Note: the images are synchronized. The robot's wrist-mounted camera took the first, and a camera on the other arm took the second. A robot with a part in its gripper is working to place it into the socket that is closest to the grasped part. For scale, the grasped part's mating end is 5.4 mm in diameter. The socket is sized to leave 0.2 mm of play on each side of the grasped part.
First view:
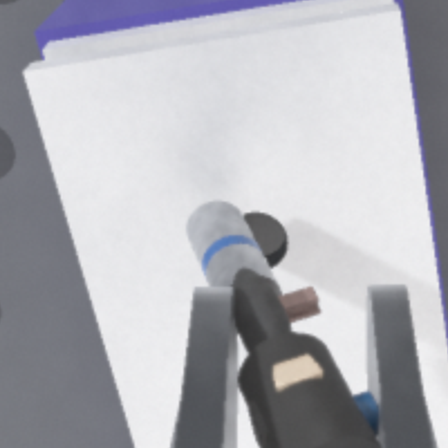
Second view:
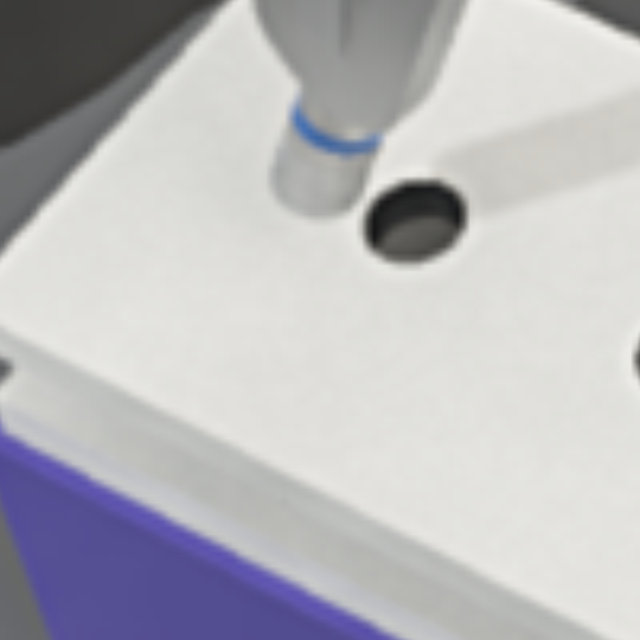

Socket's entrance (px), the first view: [256, 242]
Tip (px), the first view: [214, 225]
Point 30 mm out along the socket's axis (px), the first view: [246, 386]
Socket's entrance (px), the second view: [414, 221]
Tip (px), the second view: [315, 184]
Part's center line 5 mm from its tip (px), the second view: [335, 128]
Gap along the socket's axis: 4.5 mm
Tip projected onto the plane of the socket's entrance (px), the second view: [327, 231]
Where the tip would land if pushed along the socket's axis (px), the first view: [217, 208]

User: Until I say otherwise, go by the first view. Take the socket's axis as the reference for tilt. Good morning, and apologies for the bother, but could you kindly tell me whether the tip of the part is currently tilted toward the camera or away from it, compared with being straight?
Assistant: Toward

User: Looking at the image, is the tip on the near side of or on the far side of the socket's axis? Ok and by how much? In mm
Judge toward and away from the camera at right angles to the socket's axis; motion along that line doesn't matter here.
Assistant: Near side, 2.8 mm

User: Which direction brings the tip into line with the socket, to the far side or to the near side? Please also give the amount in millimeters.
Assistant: Far side, 2.8 mm

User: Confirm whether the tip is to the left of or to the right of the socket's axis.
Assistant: Left

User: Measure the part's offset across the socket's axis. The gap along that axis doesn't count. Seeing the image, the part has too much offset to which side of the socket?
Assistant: The left

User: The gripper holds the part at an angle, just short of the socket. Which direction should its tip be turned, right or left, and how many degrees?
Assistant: Right, 19 degrees

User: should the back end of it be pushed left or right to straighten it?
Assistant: left
